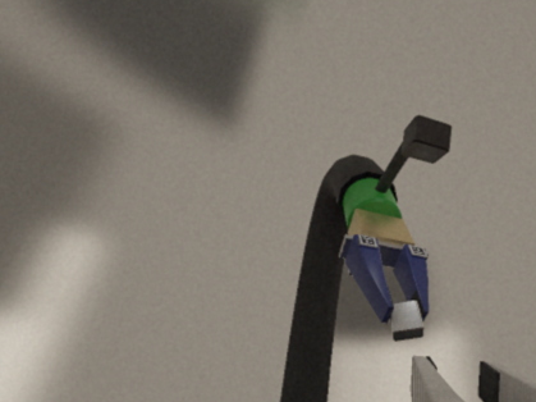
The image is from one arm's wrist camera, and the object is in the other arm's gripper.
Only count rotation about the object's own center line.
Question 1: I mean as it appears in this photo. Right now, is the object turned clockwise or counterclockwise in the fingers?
Counterclockwise
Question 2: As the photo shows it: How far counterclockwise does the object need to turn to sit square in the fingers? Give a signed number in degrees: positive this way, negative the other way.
-25.4
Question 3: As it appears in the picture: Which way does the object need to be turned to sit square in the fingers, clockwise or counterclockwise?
Clockwise
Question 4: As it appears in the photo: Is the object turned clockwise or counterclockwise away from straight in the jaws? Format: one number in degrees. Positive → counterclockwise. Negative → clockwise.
25.4
